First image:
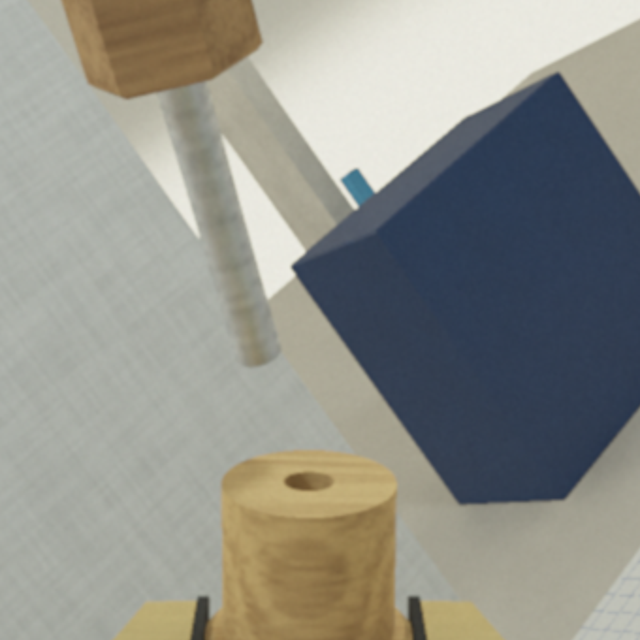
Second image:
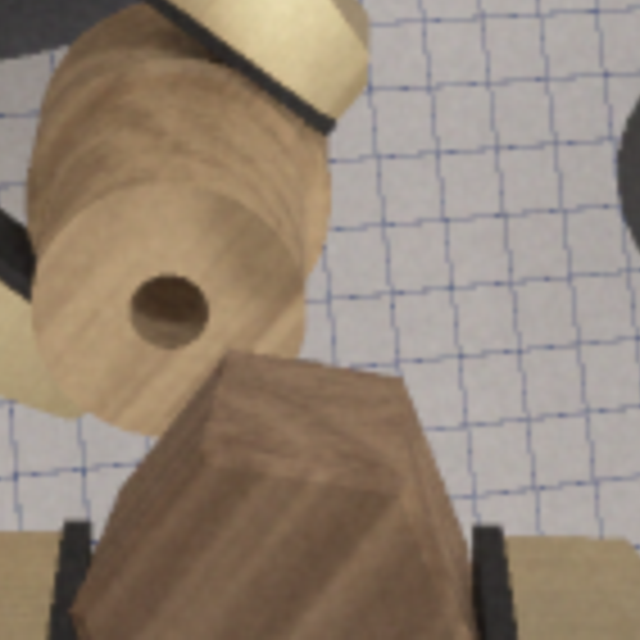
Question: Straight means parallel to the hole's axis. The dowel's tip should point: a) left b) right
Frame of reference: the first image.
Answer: a

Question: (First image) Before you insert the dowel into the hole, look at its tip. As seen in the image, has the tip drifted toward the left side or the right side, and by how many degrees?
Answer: The right side, 13.8 degrees

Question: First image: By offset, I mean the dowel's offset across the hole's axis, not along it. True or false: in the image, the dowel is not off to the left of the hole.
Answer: False

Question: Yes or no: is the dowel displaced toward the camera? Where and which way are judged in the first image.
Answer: No

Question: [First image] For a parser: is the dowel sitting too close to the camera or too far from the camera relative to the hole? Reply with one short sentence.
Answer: It is too far from the camera.

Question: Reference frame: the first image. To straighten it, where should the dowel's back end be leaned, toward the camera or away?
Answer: It should be leaned away from the camera.

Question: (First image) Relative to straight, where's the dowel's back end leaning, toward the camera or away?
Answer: It's leaning toward the camera.
